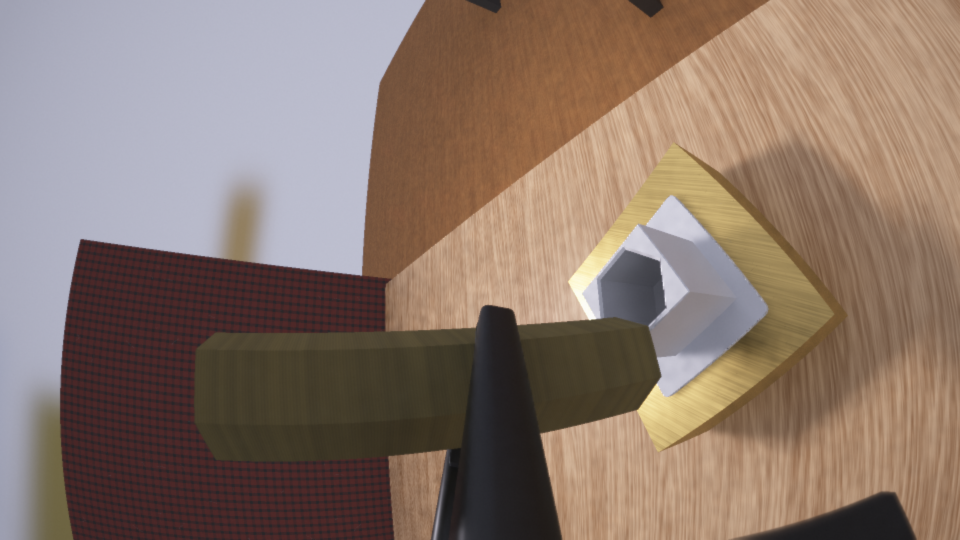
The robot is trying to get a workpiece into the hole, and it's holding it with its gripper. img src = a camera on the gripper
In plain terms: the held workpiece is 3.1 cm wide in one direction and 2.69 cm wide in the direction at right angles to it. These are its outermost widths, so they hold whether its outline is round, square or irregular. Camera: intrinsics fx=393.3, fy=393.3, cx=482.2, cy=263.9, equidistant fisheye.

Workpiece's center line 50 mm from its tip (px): (479, 384)
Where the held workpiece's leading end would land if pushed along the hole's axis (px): (643, 361)
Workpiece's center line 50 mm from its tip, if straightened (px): (494, 370)
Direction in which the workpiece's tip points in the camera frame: [0.93, 0.00, 0.36]
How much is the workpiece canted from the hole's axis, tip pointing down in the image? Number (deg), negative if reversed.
-5.5
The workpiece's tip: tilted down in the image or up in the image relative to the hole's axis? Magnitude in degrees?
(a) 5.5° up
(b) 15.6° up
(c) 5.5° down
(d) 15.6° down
a
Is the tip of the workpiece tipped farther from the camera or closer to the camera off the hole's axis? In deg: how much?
Closer, 9.8°
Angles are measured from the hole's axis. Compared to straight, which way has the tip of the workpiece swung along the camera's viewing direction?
Toward the camera
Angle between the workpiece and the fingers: 70.2°
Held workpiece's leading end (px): (627, 362)
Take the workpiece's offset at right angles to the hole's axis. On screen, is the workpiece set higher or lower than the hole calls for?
lower
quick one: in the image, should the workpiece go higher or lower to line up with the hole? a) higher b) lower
a
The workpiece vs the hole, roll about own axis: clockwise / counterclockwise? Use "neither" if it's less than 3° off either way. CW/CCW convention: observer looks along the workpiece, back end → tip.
Counterclockwise
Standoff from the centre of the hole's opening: 8.7 mm
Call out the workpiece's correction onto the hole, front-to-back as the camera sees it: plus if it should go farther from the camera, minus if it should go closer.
+7.0 mm
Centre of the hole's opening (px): (629, 292)
